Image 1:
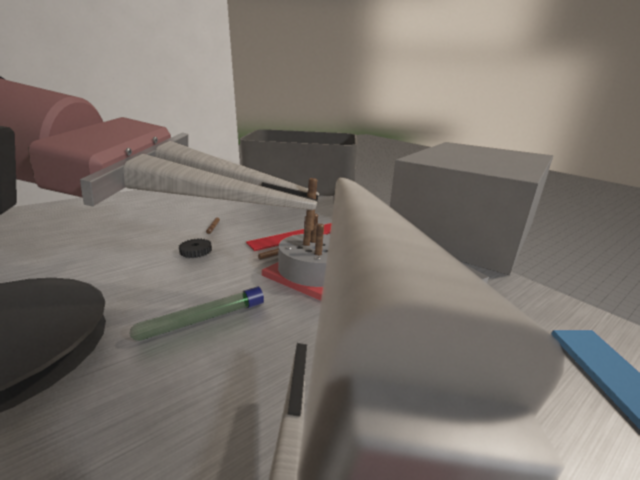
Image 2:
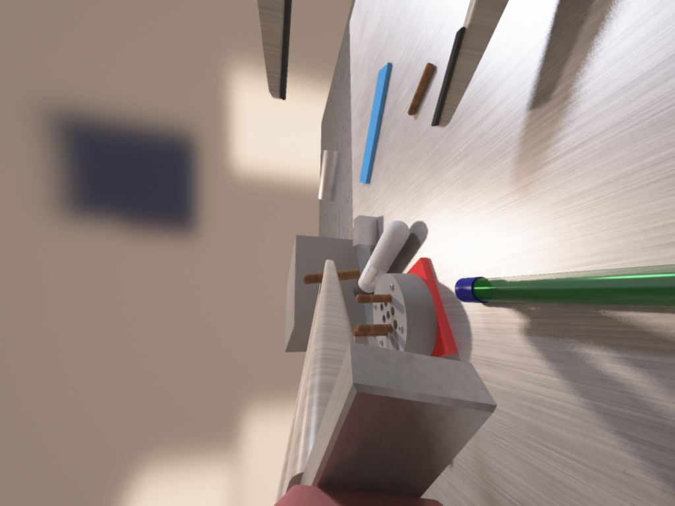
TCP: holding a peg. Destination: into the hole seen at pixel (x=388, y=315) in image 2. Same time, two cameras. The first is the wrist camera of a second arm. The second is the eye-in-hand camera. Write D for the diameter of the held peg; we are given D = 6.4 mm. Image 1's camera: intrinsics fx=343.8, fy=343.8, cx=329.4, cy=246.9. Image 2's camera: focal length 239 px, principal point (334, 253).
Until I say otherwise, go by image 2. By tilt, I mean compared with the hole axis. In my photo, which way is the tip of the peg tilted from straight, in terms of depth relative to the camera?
Toward the camera

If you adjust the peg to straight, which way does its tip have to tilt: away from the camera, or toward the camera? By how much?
Away from the camera, 5 degrees

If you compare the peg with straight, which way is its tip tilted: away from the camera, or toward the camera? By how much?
Toward the camera, 5 degrees

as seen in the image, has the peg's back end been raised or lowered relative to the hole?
it's been lowered.

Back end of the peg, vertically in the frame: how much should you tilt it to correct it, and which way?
6°, up

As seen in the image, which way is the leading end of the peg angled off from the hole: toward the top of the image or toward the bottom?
top

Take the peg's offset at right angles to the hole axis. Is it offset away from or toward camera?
Toward

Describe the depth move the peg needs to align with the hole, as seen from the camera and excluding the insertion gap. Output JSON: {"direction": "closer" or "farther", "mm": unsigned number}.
{"direction": "farther", "mm": 27}

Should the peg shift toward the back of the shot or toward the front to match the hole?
Toward the back

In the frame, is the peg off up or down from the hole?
up

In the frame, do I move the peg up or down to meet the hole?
down

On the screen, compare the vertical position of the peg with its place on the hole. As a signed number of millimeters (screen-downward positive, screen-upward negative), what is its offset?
-30 mm
